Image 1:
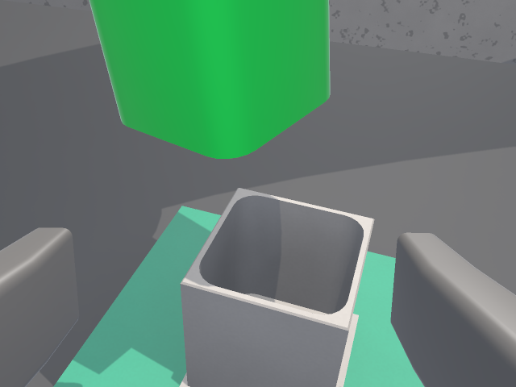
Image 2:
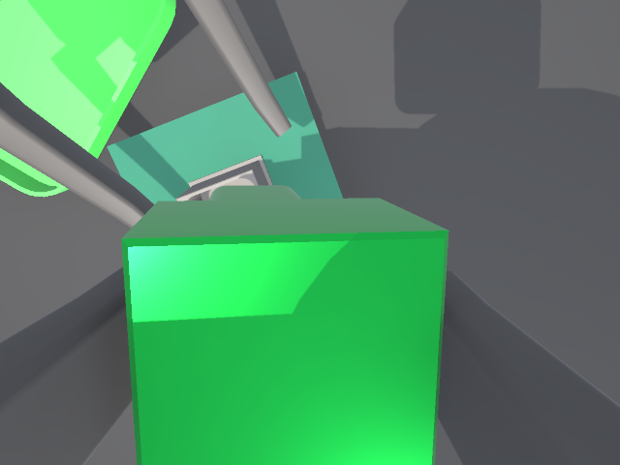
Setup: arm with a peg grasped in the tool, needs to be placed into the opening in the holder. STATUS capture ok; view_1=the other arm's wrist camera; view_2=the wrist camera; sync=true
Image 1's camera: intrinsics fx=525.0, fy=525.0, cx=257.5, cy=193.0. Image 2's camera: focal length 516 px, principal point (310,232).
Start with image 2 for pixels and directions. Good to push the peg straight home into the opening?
No. Tilt the peg's rear end 8 degrees left and 3 degrees toward the bottom of the picture, pivoting on its leading end. Roll it 21 degrees counterclockwise, as seen from its rear end. Shift the peg 15 mm left and 6 mm toward the bottom of the picture. Then guide it straight in.
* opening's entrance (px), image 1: (285,247)
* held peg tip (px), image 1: (226,105)
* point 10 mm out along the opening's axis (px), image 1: (288,216)
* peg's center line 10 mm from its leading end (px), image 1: (219,59)
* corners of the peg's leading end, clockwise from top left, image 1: (108,119), (221,62), (341,90), (232,166)
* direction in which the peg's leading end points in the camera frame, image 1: [0.09, 0.82, 0.57]
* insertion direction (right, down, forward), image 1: [-0.04, 0.79, 0.61]
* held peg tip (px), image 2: (254,228)
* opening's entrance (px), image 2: (229,221)
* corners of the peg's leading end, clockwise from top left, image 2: (209,185), (296,184), (296,268), (211,271)
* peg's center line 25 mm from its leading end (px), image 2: (257,241)
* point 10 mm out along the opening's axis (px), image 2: (226,226)
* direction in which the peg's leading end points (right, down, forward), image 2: [-0.15, -0.20, 0.97]
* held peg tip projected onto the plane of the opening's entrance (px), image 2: (260,210)
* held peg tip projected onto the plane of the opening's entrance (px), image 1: (225,232)
